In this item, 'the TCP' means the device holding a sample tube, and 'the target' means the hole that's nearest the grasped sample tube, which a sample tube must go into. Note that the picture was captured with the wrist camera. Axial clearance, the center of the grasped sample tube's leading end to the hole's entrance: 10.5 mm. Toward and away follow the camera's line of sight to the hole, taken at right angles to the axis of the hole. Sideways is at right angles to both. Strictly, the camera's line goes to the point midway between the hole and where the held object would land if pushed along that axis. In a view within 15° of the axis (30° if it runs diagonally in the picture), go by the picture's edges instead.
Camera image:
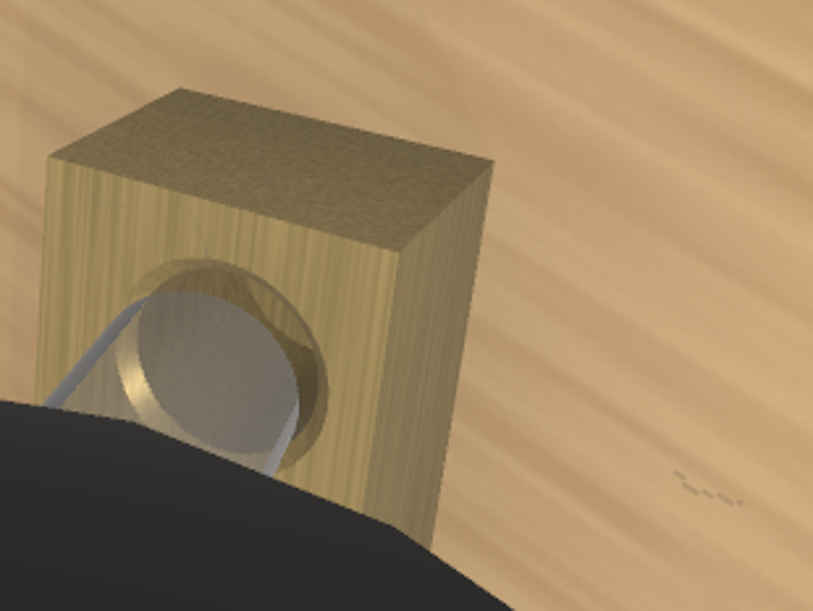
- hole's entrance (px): (216, 368)
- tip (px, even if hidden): (196, 384)
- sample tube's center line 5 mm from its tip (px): (183, 405)
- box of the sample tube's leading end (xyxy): [108, 297, 290, 469]
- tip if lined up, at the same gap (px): (175, 406)
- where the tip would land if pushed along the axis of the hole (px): (237, 348)
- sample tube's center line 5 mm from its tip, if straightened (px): (175, 403)

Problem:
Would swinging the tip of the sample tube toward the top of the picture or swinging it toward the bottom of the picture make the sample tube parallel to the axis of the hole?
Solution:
down

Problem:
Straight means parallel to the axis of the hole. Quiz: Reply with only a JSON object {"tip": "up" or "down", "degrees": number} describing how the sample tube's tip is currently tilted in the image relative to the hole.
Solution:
{"tip": "up", "degrees": 8}

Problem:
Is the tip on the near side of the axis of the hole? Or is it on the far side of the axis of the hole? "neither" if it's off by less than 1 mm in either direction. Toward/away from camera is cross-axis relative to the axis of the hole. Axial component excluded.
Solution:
near side

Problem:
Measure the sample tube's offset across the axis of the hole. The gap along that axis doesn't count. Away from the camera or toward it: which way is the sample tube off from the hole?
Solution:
toward

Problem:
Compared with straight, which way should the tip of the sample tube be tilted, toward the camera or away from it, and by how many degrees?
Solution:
Toward the camera, 7°

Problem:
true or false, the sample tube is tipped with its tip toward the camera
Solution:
false
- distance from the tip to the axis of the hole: 4 mm
